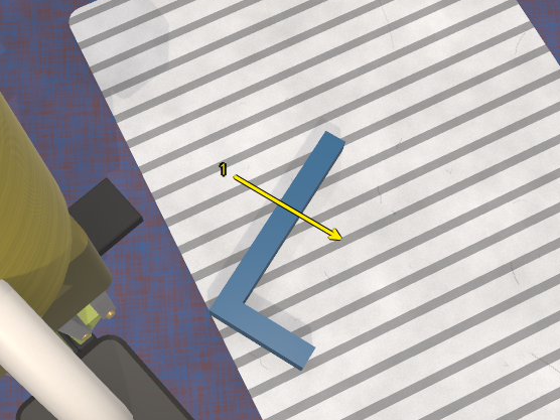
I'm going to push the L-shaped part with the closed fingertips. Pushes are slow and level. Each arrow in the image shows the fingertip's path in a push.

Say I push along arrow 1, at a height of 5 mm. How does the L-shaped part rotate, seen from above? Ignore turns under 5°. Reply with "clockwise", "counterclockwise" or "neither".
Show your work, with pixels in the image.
The push goes from (235, 177) to (339, 237).
In the image, it goes mostly right.
The center of mass is at (276, 256).
The push's line passes above the center of mass.
Pushing right, above the center of mass, turns it clockwise.
Answer: clockwise
